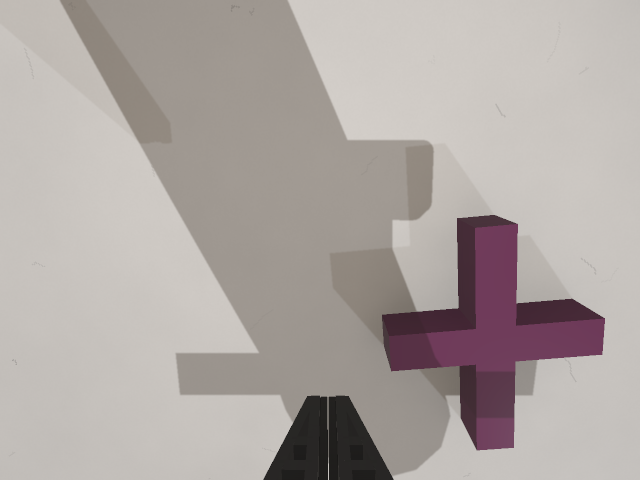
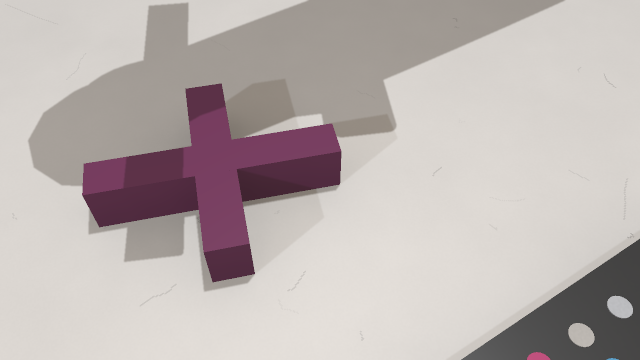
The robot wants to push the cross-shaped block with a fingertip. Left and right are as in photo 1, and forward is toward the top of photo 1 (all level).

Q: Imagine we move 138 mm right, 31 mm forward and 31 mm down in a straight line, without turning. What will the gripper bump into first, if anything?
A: Nothing
